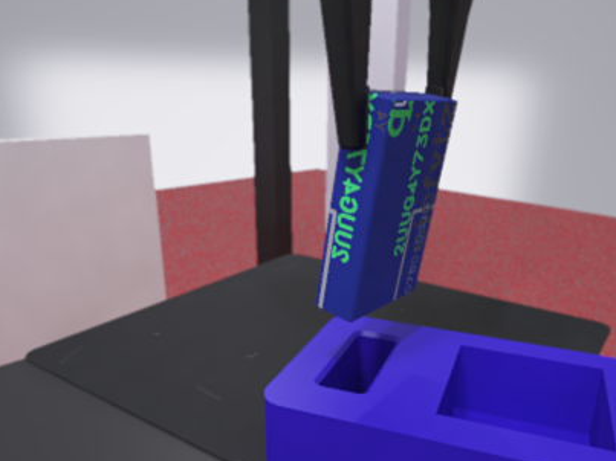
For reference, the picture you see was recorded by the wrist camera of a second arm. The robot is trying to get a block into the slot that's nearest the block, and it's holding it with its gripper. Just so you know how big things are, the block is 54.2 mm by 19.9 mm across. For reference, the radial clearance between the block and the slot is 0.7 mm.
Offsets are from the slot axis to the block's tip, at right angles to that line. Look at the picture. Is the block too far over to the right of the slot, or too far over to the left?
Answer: right

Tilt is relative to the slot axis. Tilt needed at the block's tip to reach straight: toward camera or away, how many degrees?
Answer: Toward, 4°

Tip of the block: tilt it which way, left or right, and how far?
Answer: 8° to the right

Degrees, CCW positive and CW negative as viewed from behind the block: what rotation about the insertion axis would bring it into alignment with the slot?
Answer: 16°
